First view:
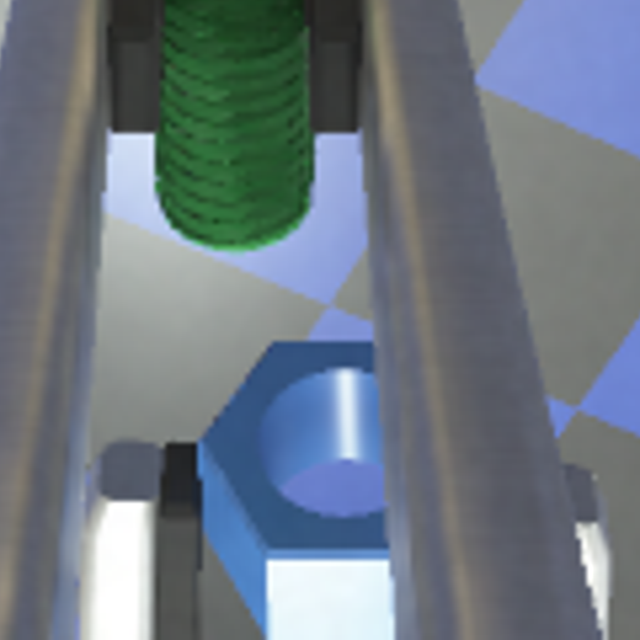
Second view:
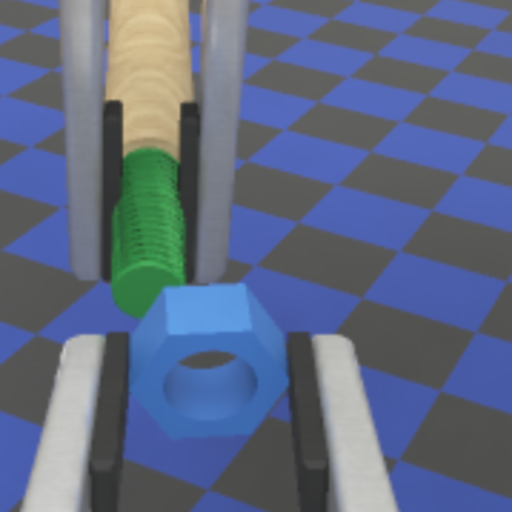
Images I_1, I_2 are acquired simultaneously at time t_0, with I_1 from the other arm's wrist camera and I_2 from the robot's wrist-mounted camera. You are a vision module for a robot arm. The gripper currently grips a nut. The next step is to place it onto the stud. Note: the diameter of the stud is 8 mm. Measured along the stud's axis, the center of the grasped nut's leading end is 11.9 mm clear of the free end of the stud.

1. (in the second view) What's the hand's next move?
Swing the nut's tail end 2° to the left, pivoting on its leading end. Shift the nut 5.5 mm to the left and 4.6 mm away from the viewer. Then slide it straight on.
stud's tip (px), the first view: (235, 194)
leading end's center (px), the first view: (343, 440)
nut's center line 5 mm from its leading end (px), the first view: (346, 507)
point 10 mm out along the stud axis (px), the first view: (236, 335)
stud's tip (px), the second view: (148, 293)
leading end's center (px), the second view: (204, 335)
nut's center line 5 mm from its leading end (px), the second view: (208, 372)
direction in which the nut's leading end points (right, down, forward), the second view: [-0.06, -0.54, 0.84]
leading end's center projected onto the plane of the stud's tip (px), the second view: (201, 257)
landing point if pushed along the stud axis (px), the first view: (346, 271)

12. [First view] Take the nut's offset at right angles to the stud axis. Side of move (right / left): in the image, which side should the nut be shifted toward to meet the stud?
Left
